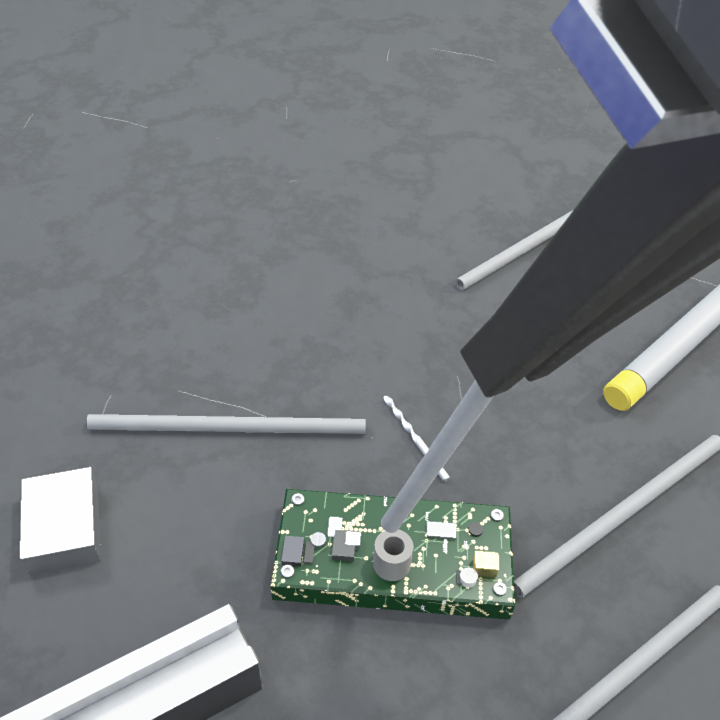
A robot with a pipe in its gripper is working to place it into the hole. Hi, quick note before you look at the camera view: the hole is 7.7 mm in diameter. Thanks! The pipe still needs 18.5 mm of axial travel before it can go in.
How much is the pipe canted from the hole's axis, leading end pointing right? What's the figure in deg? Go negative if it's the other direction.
-16
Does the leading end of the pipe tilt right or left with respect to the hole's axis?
Left
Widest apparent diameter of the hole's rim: 21 px
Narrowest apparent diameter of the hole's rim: 19 px
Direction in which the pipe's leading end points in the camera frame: [-0.30, 0.61, 0.73]
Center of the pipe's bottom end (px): (390, 524)
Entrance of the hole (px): (394, 545)
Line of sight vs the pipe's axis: 35 degrees
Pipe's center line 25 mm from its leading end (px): (415, 487)
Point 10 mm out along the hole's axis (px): (395, 531)
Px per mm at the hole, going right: 2.8
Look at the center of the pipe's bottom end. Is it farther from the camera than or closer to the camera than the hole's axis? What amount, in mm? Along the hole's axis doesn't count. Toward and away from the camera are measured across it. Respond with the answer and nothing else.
2.4 mm closer
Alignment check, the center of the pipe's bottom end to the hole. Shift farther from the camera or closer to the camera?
Farther
